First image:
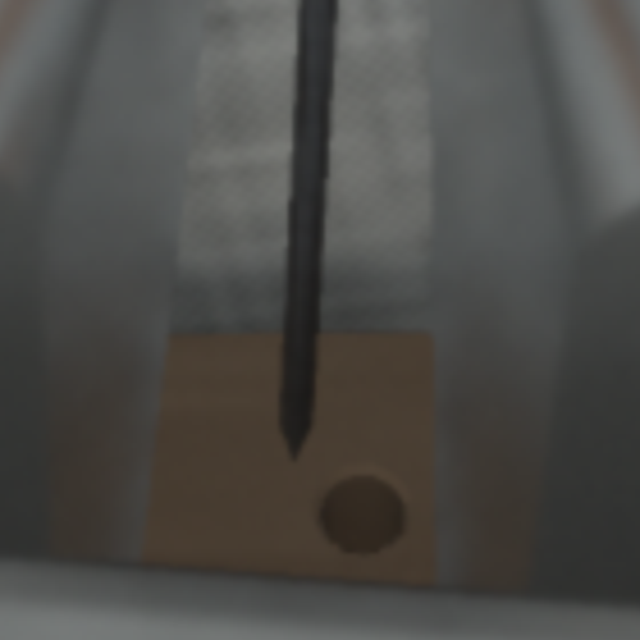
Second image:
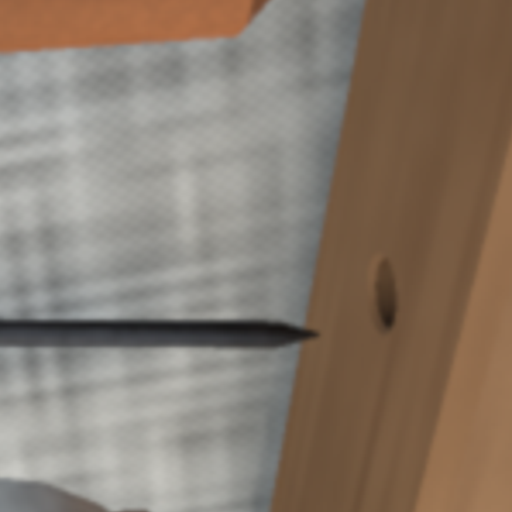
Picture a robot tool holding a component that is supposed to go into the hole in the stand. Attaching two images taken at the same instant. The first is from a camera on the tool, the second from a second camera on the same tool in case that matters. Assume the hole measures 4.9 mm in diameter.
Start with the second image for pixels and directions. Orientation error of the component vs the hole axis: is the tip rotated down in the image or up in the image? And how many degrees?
down, 3.8°
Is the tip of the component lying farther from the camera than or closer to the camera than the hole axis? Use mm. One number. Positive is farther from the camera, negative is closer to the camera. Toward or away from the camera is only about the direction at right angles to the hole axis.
2.7
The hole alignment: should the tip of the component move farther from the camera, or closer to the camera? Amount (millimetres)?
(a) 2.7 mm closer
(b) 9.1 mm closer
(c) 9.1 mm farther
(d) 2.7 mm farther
a
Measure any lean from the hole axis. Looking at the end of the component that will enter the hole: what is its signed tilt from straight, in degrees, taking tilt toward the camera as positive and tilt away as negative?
-3.4°
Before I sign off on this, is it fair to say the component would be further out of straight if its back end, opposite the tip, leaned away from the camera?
No
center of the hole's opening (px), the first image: [362, 507]
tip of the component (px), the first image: [294, 458]
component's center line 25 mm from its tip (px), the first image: [312, 113]
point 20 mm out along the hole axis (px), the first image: [348, 243]
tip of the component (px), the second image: [318, 334]
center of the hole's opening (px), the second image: [381, 293]
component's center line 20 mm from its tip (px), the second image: [35, 332]
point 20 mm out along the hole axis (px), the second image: [88, 311]
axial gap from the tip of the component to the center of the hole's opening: 3.6 mm
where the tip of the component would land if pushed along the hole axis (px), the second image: [371, 331]
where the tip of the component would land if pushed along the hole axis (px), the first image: [297, 502]
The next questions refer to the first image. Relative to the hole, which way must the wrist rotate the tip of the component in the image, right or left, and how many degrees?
Right, 5.1 degrees
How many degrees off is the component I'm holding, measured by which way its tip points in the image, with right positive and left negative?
-5.1°
